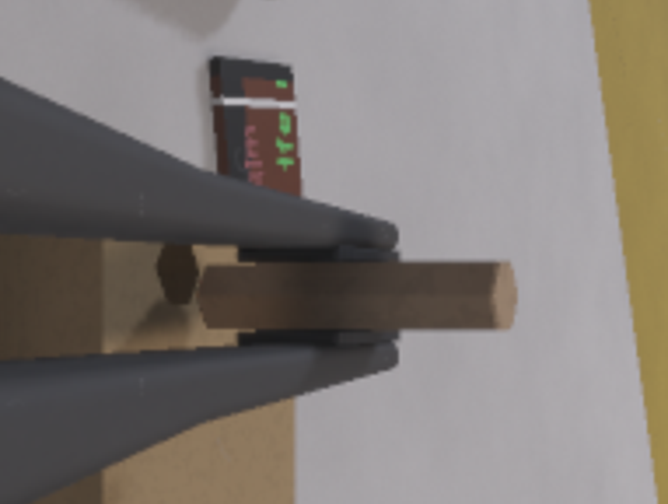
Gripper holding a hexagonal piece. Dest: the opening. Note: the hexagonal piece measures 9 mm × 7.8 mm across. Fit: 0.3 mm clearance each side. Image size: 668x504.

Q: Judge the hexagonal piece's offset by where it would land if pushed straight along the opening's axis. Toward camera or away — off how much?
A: 3.3 mm away from the camera.

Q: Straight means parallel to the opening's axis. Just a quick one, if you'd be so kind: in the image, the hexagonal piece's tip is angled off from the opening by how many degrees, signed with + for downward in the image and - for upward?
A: -2°

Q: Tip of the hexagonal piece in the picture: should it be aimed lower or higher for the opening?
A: lower

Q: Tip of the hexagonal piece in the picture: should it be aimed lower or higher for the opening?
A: lower

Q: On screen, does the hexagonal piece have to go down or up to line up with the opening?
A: Up

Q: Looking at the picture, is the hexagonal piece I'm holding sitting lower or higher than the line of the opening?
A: lower

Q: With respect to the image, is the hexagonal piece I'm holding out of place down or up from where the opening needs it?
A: down
